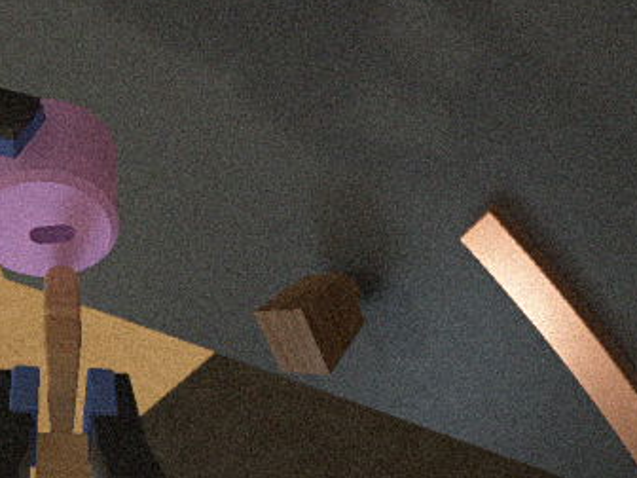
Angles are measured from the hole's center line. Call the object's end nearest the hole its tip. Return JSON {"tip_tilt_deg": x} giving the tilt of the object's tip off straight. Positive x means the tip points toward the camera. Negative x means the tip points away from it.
{"tip_tilt_deg": -19}
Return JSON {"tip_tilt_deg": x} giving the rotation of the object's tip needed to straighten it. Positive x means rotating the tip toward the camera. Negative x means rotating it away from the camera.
{"tip_tilt_deg": 19}
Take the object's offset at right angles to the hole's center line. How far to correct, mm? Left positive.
3.4 mm
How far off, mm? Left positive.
-3.4 mm
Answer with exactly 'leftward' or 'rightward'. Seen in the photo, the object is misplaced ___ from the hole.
rightward
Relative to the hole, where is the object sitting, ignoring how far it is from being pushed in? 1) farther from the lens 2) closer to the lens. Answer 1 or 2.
1
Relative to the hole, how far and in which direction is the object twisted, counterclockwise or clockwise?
It's twisted 13° clockwise.
